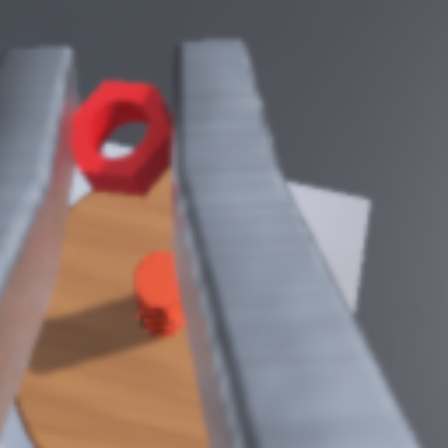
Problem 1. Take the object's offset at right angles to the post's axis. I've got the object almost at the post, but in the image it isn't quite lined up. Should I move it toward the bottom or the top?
bottom
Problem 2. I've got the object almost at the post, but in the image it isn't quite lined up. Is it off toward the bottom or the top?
top
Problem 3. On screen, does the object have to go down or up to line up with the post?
Down
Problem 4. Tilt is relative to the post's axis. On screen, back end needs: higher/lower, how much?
Lower, 7°
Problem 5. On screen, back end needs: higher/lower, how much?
Lower, 7°
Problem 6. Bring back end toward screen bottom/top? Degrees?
Toward screen bottom, 7°
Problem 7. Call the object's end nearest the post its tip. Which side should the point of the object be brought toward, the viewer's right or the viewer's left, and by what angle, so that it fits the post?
The viewer's left, 14°
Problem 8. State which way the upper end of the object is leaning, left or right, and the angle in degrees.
Left, 14 degrees
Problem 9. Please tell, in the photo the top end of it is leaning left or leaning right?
left
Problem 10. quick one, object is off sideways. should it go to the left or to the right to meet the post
to the right
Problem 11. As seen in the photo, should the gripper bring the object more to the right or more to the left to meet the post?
It should bring it more to the right.
